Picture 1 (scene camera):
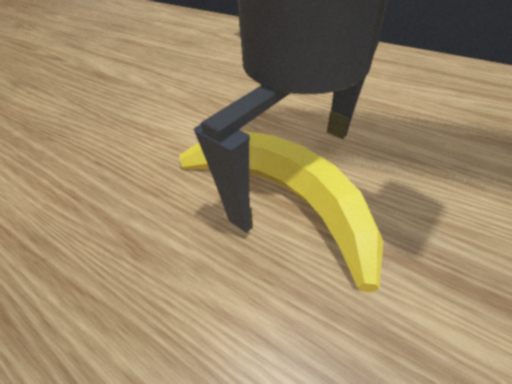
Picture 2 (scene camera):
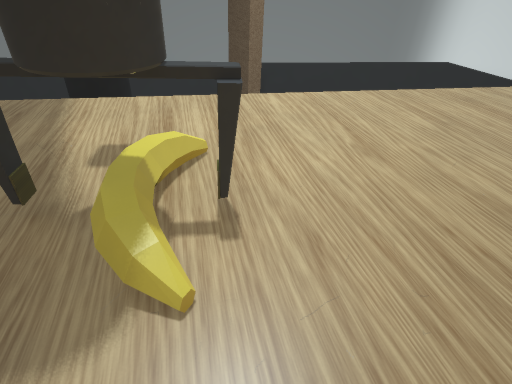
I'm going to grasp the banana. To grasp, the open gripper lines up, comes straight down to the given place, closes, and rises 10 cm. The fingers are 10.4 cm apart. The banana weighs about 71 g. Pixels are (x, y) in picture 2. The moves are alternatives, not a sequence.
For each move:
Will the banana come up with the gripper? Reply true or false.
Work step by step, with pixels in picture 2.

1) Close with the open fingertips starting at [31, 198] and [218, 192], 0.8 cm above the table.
Way in: clear.
The fingers overlap it by 1.8 cm from their tips.
Width at the pads: 3.0 cm
Once gripped, the pads press on it head-on.
Weight: about 71 g
Center of mass: [145, 187], 0.9 cm horizontally from the middle of where it's gripped
The pads can hold that.
Answer: true

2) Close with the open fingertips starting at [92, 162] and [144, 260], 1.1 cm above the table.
Way in: a finger hits the banana at [134, 245].
Answer: false

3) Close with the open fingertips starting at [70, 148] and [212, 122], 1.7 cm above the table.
Way in: clear.
Between the pads: nothing. They close 0.2 cm to the side of it.
Answer: false

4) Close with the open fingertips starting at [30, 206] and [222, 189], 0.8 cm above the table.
Way in: clear.
The fingers overlap it by 1.8 cm from their tips.
Width at the pads: 3.0 cm
Once gripped, the pads press on it about 5° from head-on.
Weight: about 71 g
Center of mass: [145, 187], 0.9 cm horizontally from the middle of where it's gripped
The pads can hold that.
Answer: true
